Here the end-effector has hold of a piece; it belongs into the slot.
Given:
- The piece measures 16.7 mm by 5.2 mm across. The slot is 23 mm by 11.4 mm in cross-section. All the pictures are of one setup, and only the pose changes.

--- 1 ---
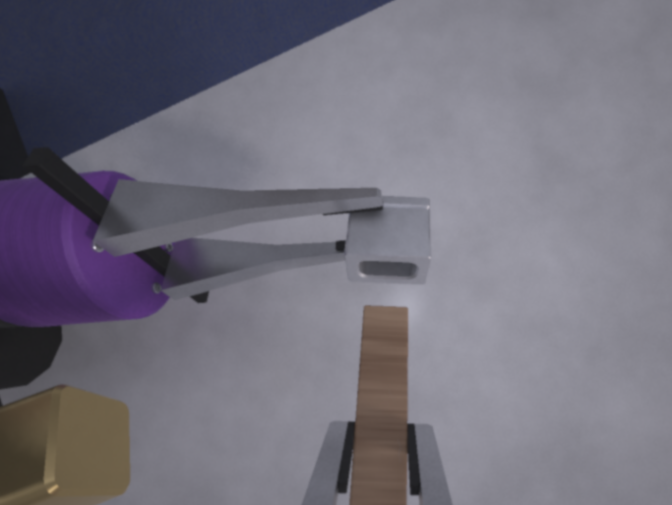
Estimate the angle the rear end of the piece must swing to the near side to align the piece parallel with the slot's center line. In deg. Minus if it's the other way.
0
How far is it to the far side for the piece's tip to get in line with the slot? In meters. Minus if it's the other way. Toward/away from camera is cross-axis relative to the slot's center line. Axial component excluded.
0.0000

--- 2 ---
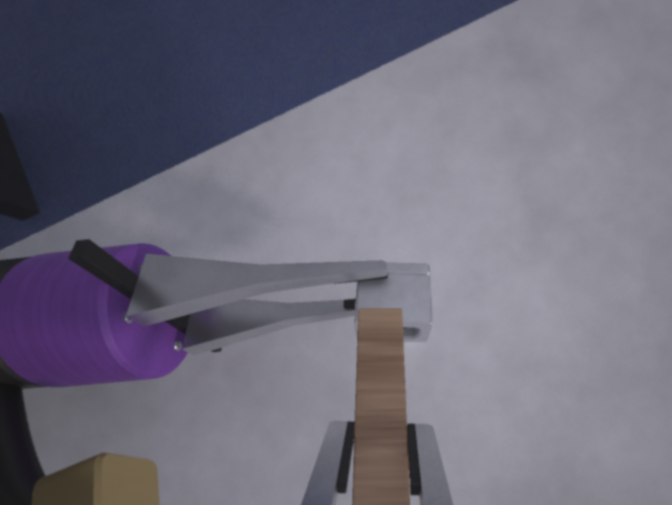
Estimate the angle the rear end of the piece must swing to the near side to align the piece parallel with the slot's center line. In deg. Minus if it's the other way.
-2
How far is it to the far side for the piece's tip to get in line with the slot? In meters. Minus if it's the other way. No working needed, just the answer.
0.0225

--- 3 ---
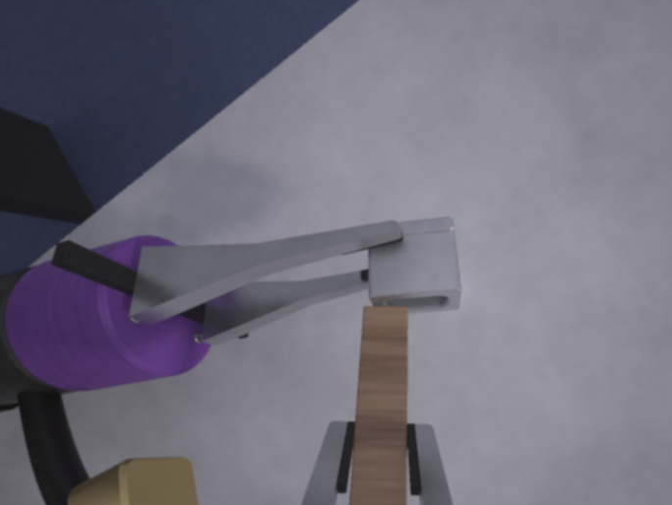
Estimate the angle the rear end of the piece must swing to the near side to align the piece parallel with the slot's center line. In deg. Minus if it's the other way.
-5
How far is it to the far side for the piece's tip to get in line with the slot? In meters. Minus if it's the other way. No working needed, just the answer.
-0.0009

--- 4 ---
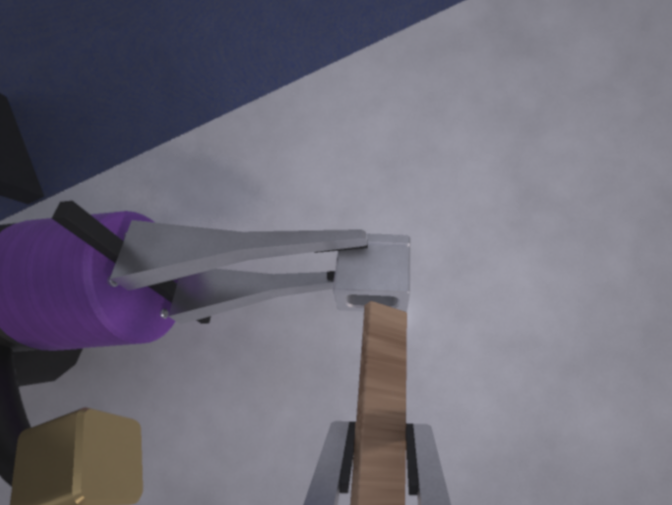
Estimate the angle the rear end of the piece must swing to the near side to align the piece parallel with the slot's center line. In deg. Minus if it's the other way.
0
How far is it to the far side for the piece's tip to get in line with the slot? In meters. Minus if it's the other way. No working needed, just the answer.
0.0214

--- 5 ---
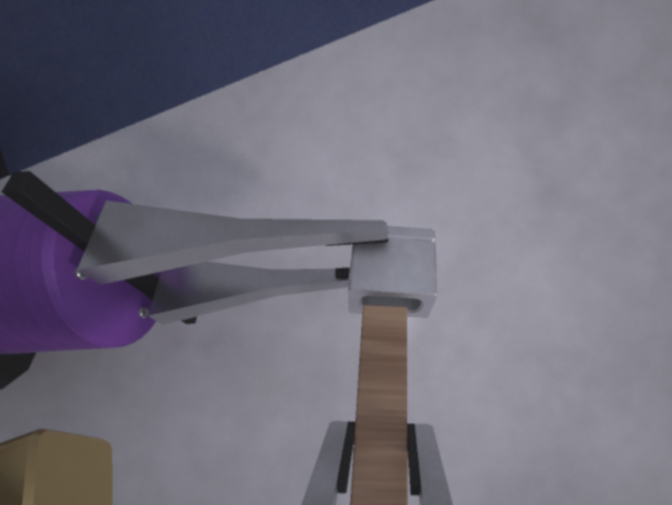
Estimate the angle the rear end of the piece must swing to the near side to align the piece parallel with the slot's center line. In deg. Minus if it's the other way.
0
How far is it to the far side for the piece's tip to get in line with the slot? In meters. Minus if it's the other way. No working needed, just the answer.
0.0024
